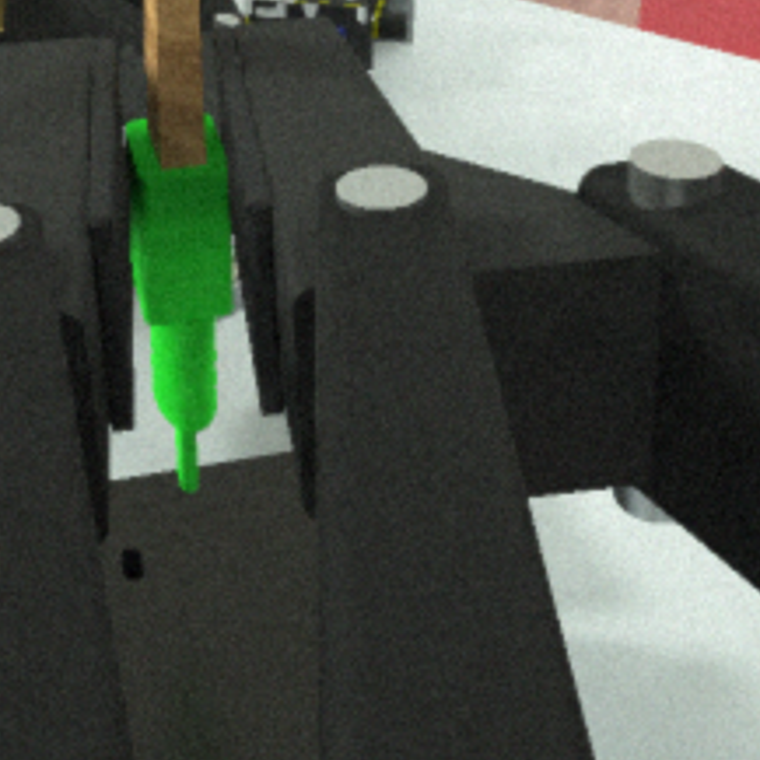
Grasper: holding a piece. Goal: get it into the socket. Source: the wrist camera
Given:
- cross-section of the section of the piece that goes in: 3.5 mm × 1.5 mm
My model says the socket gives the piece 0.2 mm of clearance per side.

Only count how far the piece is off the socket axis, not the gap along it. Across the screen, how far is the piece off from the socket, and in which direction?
5 mm to the right

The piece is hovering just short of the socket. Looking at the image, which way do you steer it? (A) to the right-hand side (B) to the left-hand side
B

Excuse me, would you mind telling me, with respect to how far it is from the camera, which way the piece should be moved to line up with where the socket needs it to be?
Farther from the camera

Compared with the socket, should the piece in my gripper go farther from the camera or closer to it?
It should go farther from the camera.

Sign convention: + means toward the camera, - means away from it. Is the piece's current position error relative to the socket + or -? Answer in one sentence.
The error is +.

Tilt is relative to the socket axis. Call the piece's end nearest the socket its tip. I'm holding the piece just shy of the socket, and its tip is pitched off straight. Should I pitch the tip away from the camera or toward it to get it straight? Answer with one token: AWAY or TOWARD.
TOWARD

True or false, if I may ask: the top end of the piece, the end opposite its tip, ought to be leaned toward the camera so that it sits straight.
False

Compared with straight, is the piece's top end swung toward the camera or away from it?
The top end is swung toward the camera.
